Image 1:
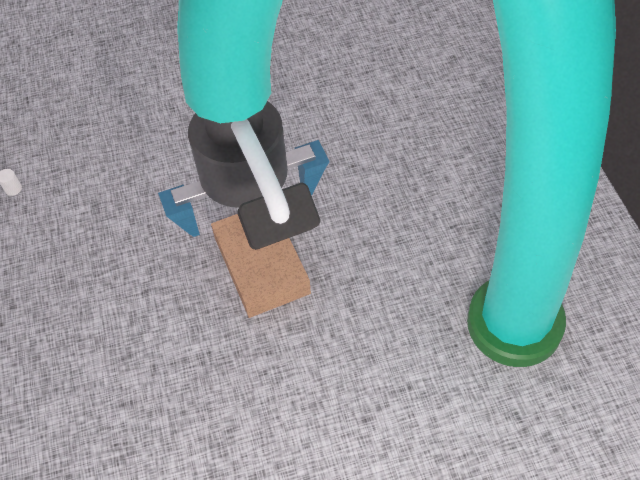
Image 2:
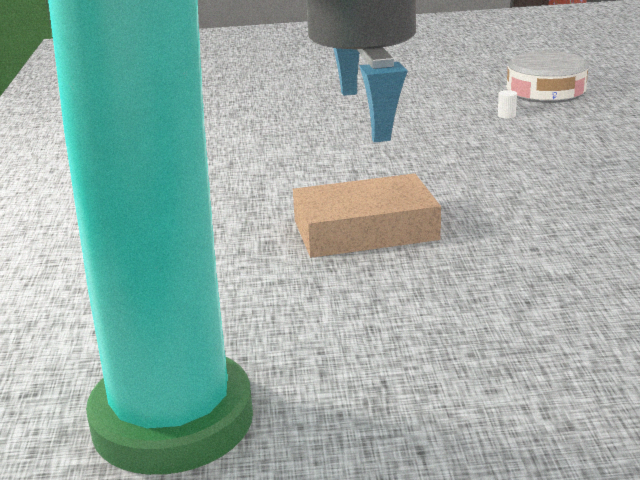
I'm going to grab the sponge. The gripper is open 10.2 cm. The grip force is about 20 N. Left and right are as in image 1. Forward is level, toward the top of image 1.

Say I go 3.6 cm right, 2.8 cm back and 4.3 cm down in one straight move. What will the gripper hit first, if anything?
Nothing
